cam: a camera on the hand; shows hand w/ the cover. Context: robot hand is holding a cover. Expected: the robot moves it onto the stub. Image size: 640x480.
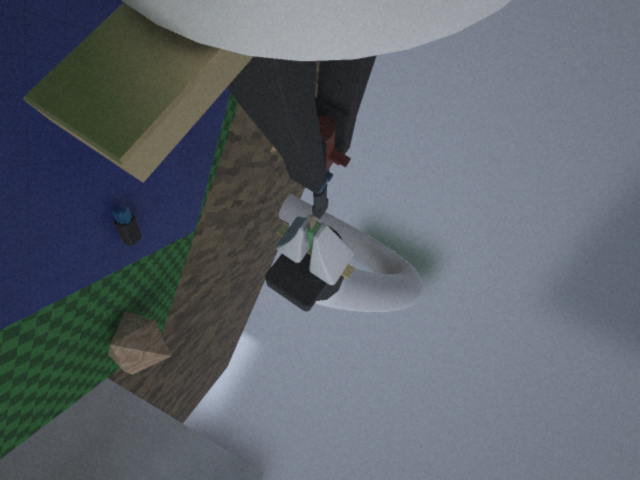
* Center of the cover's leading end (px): (320, 211)
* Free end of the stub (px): (312, 215)
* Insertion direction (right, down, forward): [0.02, 0.27, 0.96]
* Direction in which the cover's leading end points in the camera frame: [0.02, 0.27, 0.96]
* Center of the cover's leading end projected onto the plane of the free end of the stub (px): (320, 211)
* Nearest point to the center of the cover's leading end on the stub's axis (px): (312, 214)
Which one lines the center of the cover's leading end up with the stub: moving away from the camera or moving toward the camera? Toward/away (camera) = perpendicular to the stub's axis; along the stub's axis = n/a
Toward
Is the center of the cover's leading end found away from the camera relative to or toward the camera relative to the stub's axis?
Away
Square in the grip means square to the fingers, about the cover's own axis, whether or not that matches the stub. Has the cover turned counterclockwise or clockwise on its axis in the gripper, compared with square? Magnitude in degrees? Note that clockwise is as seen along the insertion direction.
0 degrees
